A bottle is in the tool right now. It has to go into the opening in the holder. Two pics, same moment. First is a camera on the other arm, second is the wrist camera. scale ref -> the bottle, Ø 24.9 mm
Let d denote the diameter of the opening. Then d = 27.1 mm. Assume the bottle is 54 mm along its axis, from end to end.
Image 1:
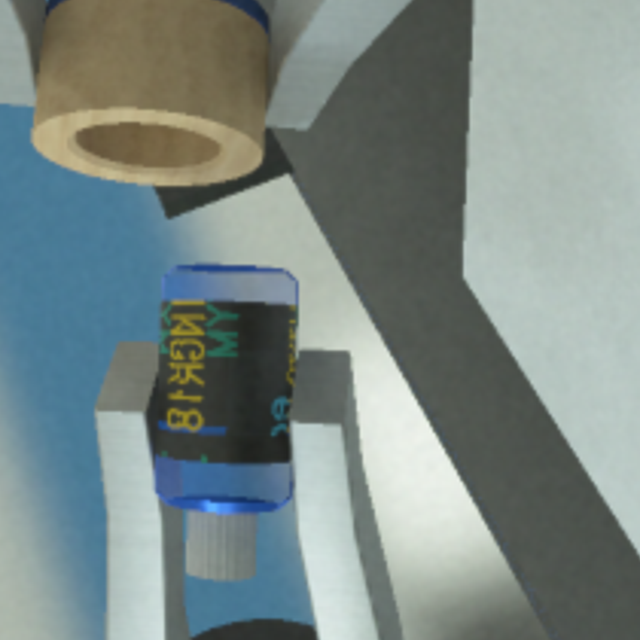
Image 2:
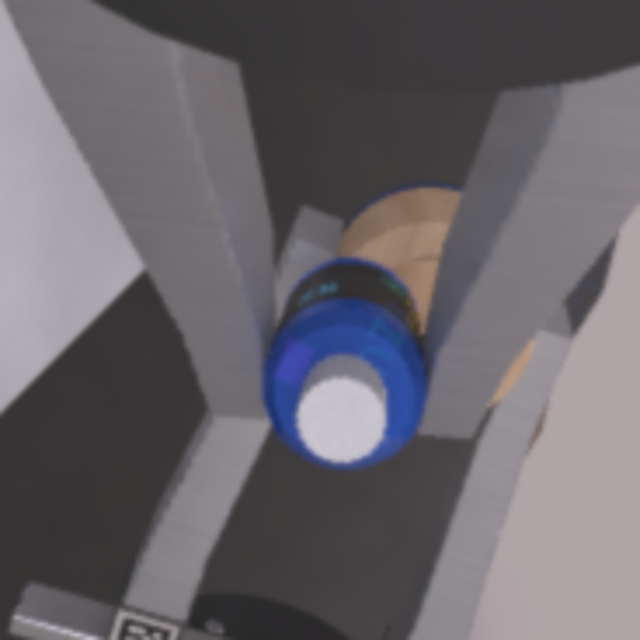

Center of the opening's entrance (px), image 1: [147, 151]
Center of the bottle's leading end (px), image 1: [230, 269]
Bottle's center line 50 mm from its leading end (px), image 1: [221, 549]
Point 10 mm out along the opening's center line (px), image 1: [142, 203]
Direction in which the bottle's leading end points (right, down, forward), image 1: [0.04, -1.00, 0.09]
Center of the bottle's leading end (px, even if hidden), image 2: [351, 325]
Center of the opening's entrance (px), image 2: [429, 329]
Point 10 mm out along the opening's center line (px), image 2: [430, 349]
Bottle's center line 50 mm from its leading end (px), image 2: [342, 411]
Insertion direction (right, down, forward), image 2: [0.00, -0.59, 0.81]
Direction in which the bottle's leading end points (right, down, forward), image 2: [-0.01, -0.46, 0.89]
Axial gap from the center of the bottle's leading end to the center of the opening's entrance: 20.0 mm
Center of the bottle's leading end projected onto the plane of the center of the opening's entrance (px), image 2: [354, 285]
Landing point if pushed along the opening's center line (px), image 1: [237, 164]

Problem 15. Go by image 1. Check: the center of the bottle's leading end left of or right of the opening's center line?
Right

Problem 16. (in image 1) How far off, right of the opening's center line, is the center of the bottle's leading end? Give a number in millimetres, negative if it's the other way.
16.7

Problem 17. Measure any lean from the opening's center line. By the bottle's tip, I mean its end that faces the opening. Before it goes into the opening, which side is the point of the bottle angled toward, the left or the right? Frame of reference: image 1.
It's angled toward the left.

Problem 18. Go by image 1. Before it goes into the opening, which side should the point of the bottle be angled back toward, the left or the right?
It should be angled back toward the right.

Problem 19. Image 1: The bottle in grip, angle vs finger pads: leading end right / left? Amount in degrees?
0 degrees

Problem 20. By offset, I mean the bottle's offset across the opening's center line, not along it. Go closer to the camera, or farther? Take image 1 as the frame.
Closer.

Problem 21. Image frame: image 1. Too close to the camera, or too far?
Too far.

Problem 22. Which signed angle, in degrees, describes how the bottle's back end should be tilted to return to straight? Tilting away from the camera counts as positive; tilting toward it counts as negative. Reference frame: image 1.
-8°

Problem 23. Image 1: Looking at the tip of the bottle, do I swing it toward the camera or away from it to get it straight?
Away

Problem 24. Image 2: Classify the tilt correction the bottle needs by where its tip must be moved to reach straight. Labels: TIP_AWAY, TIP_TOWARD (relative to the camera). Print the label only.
TIP_TOWARD

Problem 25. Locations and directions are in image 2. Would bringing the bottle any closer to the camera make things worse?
Yes

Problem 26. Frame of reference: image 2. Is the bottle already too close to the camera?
Yes
